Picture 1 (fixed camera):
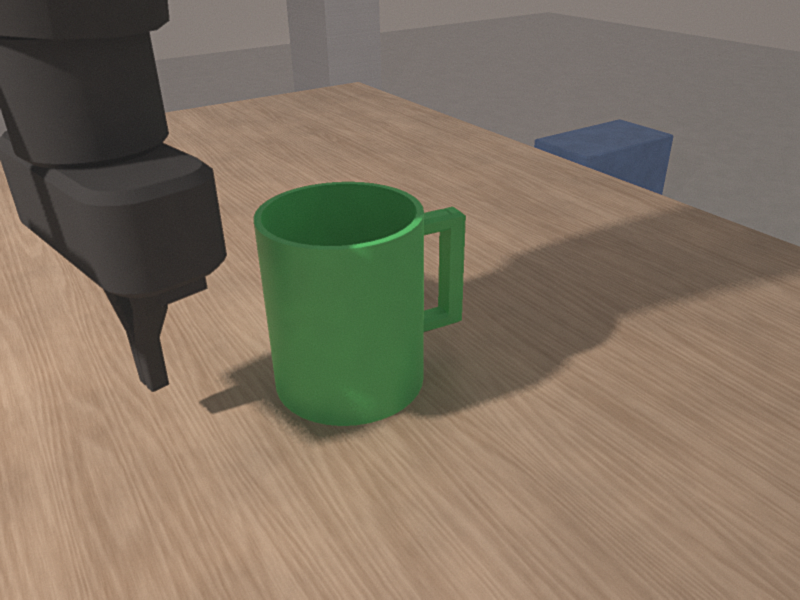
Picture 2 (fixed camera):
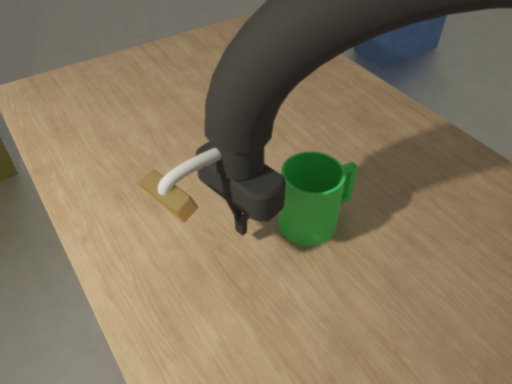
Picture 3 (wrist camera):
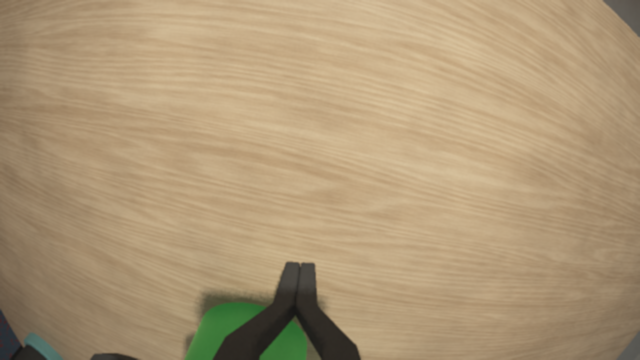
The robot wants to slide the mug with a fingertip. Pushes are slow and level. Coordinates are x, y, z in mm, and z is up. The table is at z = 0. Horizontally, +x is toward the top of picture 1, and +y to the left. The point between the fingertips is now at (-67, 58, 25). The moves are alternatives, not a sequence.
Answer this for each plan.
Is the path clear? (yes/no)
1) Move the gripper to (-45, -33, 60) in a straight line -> no
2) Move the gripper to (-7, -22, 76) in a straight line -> no
